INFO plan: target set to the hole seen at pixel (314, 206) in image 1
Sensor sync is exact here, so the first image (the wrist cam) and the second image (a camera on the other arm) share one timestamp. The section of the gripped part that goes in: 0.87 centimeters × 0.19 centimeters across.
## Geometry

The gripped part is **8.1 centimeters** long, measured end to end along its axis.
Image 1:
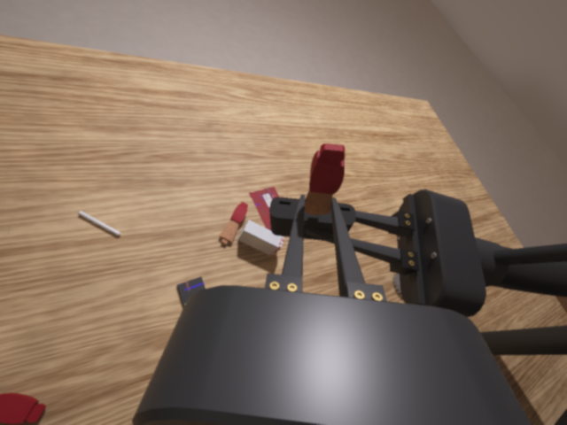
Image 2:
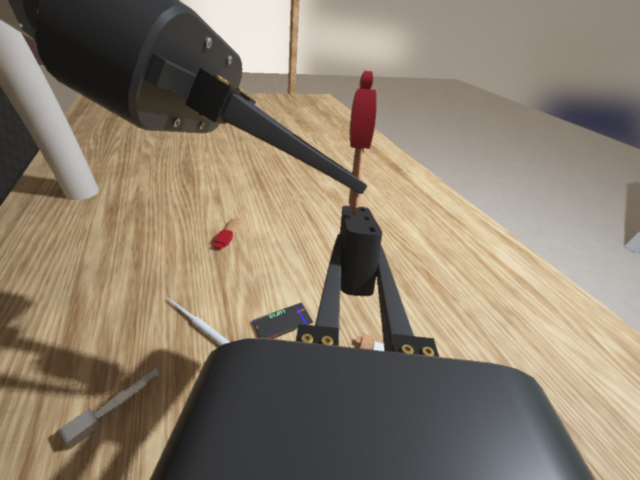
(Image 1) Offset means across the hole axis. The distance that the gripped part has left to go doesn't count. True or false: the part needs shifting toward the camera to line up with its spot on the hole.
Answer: False
